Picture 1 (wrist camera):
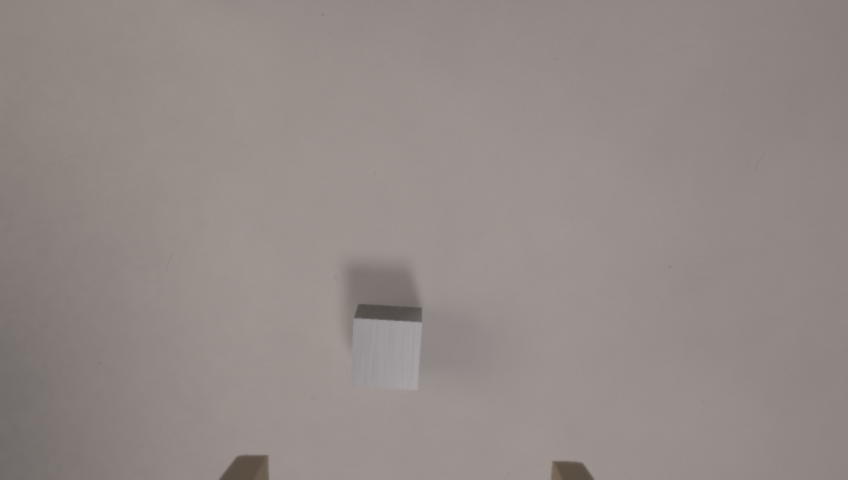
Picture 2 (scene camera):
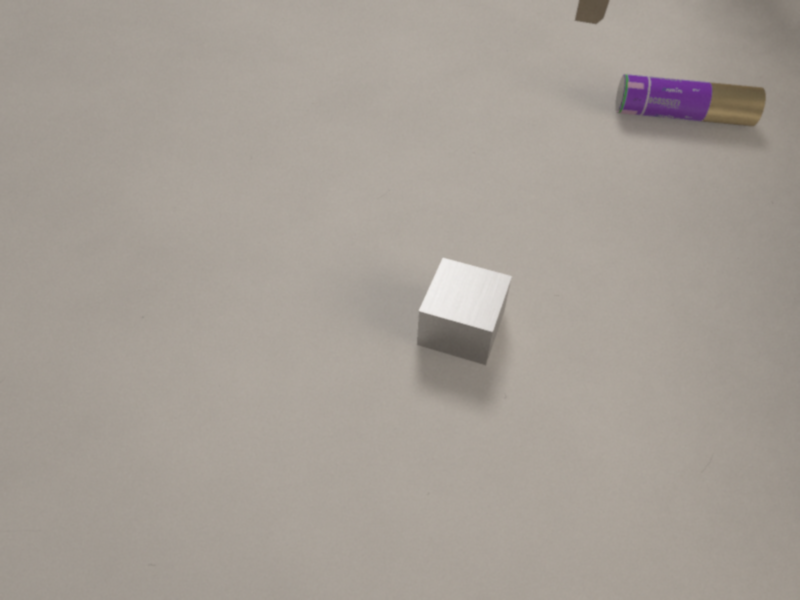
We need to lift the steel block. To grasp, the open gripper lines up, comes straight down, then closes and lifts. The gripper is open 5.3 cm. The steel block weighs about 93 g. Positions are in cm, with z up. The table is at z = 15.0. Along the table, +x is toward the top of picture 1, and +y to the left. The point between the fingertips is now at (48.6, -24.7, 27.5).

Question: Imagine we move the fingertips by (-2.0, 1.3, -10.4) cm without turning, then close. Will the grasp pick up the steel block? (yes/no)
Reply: no

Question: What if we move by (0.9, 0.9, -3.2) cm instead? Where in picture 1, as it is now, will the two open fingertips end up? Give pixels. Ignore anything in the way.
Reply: (261, 358) and (486, 363)

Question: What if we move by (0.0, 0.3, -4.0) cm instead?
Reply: (295, 380) and (505, 384)

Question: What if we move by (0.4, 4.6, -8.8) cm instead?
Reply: (193, 308) and (355, 311)
